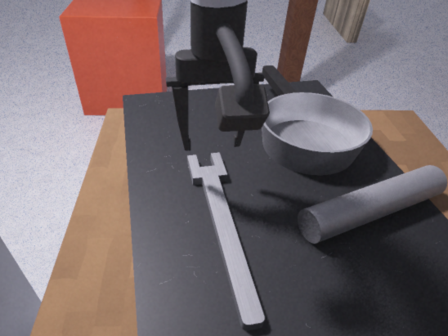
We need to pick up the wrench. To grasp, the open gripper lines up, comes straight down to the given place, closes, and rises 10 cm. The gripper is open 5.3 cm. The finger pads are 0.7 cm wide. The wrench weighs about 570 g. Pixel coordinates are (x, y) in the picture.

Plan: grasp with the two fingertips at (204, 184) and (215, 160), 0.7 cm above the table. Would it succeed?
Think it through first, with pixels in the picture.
Way in: a finger hits the wrench at (214, 156).
Answer: No.
